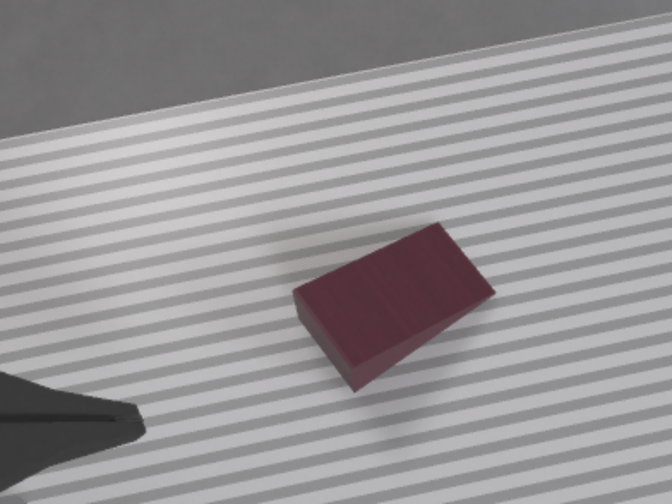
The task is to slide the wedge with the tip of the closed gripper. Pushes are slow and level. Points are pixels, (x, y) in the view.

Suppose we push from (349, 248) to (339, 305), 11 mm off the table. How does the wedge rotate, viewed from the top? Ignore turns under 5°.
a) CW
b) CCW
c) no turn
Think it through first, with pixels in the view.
In the view, it goes mostly down.
The center of mass is at (376, 311).
The push's line passes left of the center of mass.
Pushing down, left of the center of mass, turns it counterclockwise.
Answer: b
